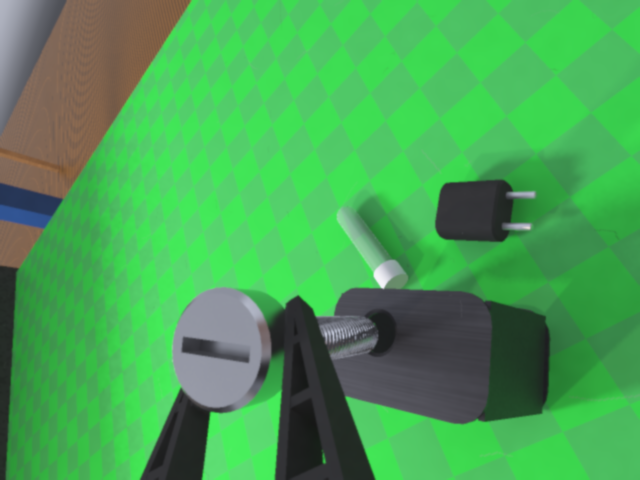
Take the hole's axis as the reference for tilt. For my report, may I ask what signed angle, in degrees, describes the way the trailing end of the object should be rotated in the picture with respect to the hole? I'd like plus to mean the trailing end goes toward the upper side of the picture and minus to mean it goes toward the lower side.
+4°

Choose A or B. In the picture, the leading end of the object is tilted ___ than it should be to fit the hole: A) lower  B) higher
B

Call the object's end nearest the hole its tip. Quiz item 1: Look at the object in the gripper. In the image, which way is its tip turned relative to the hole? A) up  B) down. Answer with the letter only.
A

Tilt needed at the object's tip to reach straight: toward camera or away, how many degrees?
Toward, 18°

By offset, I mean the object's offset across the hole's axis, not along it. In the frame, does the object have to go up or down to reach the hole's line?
It has to go up in the frame.

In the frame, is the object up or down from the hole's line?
It's down from the line in the frame.

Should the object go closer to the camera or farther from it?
Closer
